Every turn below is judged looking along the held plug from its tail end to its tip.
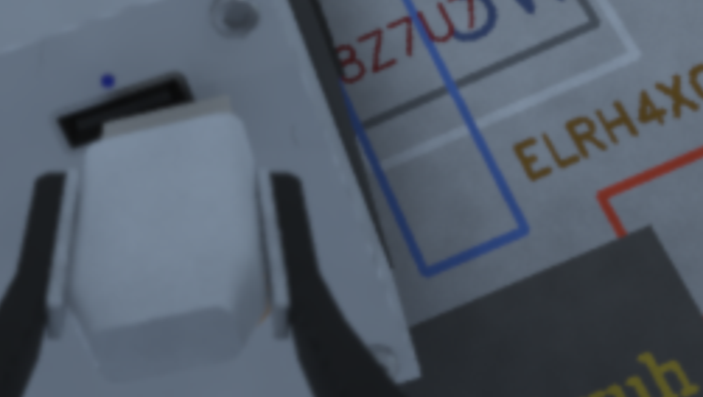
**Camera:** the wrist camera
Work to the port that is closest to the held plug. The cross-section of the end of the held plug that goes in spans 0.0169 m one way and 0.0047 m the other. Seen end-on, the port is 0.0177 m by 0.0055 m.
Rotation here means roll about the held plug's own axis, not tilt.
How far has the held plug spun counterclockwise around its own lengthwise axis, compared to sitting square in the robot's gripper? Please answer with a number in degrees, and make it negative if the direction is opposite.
15.5
